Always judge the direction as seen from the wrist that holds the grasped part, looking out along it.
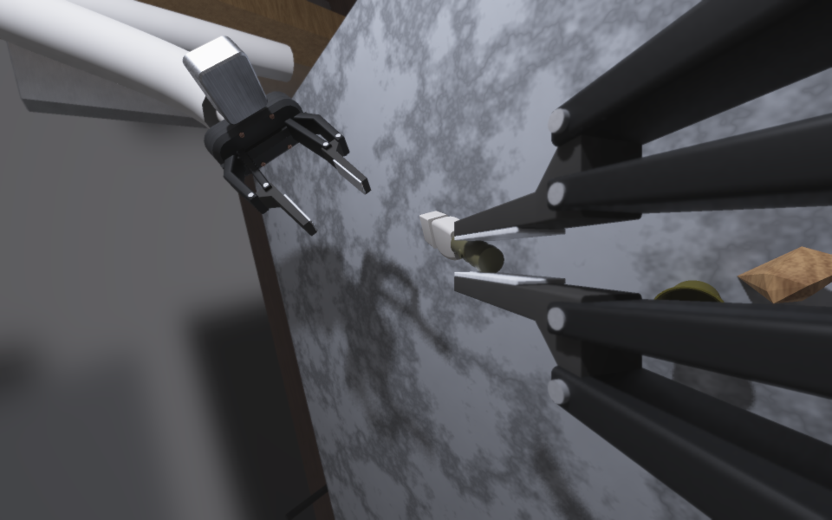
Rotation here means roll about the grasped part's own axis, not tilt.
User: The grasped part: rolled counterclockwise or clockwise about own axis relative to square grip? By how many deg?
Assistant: Counterclockwise, 16°
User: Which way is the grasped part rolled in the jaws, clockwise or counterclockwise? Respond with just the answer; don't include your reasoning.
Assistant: Counterclockwise
